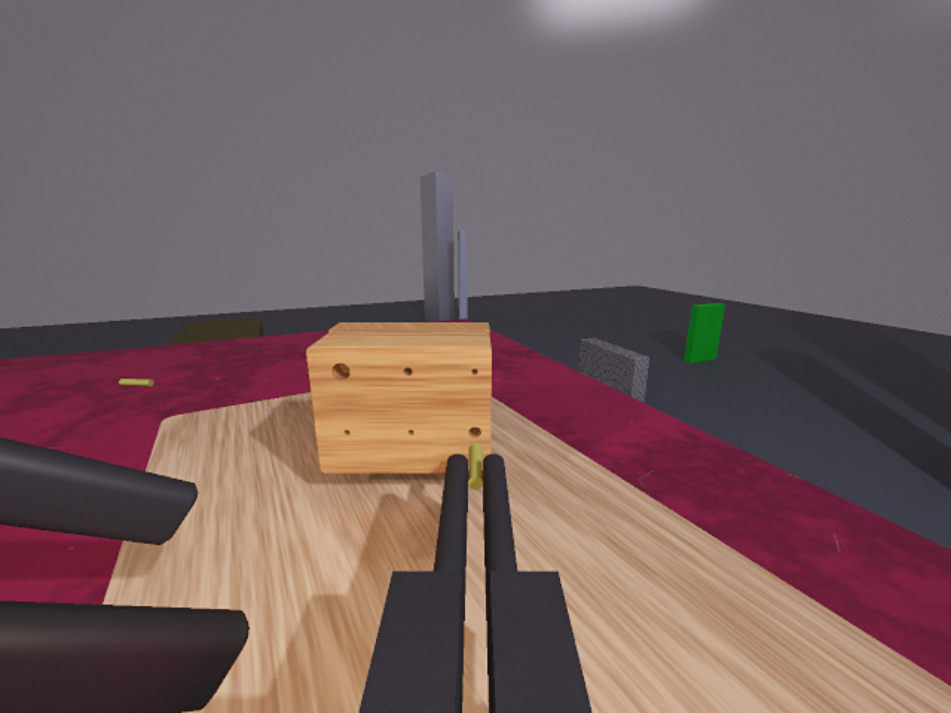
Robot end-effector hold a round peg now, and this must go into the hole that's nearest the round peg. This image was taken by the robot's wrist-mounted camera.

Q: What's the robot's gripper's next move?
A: It's lined up and straight, so slide it straight in.
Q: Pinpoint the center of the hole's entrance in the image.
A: (474, 432)
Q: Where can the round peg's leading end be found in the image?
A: (475, 449)
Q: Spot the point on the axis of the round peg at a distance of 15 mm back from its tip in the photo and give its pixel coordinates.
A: (475, 465)
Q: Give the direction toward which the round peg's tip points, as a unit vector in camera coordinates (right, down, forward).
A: [0.00, -0.29, 0.96]
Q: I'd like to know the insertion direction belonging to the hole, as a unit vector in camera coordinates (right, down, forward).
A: [0.00, -0.29, 0.96]
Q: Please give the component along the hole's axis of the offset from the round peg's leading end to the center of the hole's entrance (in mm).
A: 17.1
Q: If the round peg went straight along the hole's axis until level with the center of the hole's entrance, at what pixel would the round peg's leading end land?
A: (475, 433)
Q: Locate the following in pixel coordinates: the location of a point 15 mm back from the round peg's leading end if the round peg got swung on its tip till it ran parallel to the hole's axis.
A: (475, 465)
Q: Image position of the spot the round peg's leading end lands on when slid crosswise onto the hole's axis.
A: (474, 448)
